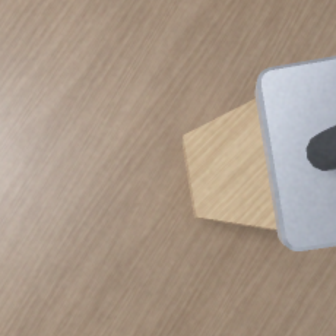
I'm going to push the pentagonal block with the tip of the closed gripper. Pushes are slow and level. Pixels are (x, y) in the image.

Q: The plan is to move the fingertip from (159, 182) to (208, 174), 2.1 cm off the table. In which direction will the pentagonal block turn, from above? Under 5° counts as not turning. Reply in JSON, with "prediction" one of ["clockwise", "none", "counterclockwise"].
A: {"prediction": "none"}
